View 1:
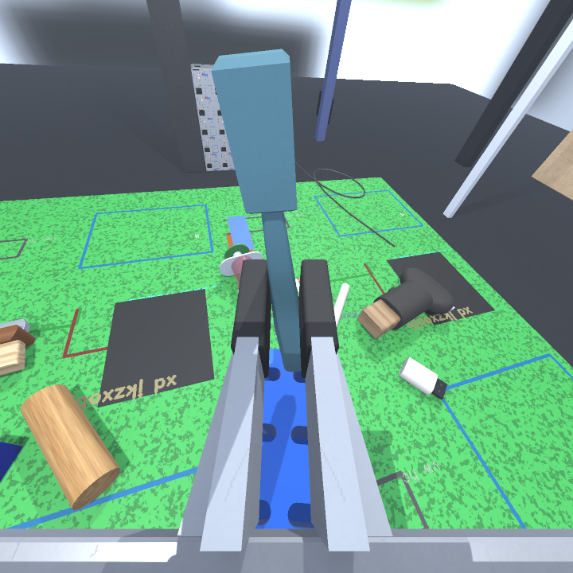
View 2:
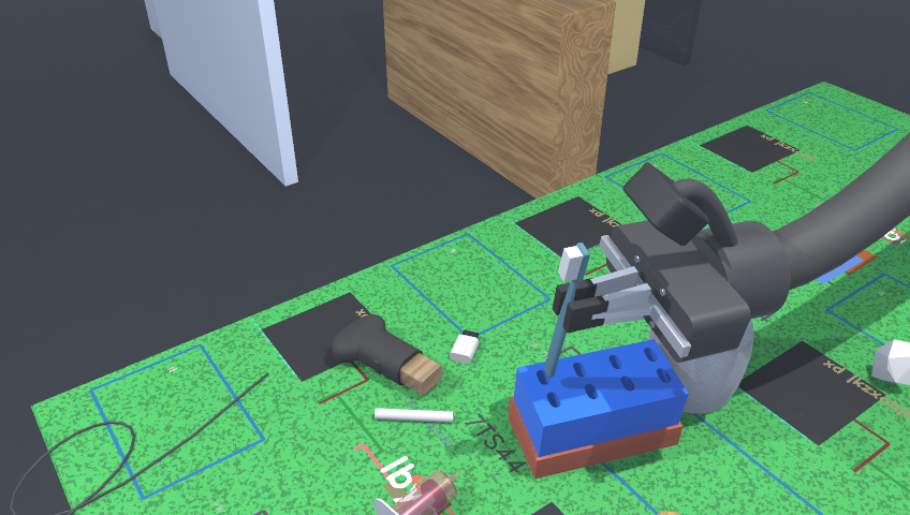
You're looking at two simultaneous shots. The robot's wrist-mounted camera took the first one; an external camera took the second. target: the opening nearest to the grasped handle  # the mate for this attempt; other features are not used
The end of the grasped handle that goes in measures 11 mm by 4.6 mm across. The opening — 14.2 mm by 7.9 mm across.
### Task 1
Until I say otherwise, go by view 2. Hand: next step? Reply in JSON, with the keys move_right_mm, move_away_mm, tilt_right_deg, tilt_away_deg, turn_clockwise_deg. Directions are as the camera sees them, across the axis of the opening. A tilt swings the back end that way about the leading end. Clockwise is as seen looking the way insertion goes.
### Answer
{"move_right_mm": -3.4, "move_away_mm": 5.5, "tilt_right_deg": -4, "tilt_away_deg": 3, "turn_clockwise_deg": 4}
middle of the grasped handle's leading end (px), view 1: (294, 369)
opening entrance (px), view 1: (305, 376)
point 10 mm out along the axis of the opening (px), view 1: (306, 369)
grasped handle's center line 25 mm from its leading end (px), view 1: (292, 350)
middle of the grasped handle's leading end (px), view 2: (548, 374)
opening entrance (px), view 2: (543, 377)
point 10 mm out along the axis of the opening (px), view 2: (544, 368)
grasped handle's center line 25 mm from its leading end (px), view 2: (554, 353)
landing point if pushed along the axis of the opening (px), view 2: (546, 383)
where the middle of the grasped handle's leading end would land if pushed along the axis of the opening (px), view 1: (294, 376)
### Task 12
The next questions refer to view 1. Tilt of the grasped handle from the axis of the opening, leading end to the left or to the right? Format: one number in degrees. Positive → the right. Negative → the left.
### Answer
4
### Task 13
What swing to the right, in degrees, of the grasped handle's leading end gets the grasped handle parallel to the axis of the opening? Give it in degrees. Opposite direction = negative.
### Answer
-4
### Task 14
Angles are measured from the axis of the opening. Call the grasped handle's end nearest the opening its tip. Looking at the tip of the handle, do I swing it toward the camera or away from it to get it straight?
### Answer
Toward
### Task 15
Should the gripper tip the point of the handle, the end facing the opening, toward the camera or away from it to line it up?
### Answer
Toward the camera
